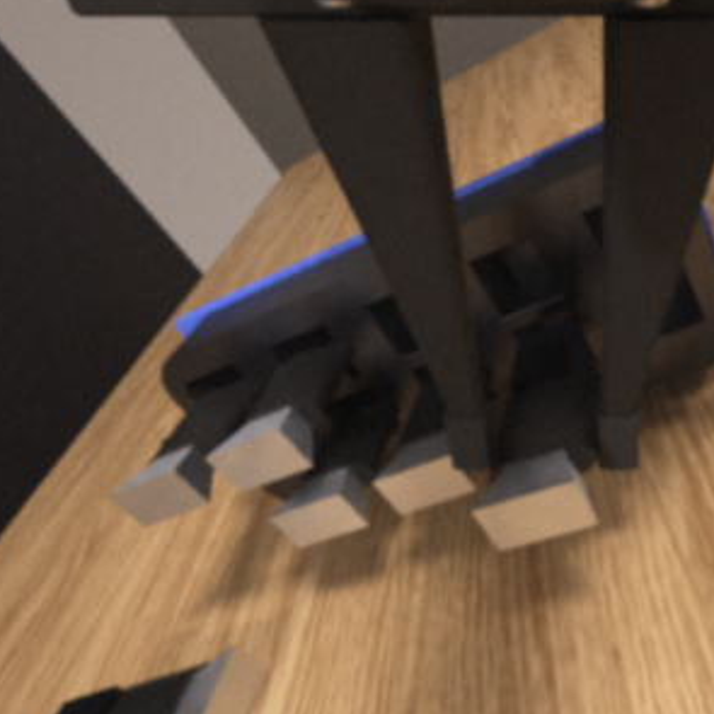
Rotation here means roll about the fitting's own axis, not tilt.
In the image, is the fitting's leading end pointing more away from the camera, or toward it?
Away
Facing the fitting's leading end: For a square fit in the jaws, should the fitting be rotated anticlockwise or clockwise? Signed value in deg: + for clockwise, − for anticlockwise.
-23
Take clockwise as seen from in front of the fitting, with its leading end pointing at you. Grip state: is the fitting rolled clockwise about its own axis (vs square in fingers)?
Yes
